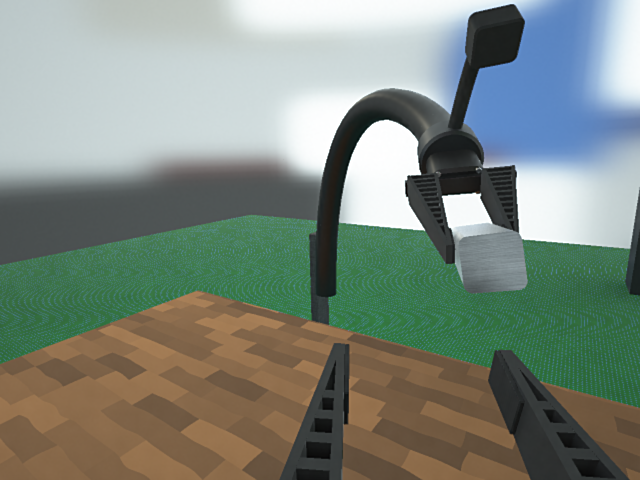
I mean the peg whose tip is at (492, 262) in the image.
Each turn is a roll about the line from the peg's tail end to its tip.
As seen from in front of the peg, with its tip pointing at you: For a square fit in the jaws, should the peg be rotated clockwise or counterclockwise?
clockwise
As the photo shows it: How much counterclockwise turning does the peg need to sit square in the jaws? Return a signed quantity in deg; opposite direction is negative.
-4
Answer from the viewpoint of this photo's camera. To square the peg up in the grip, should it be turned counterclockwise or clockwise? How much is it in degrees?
clockwise, 4°
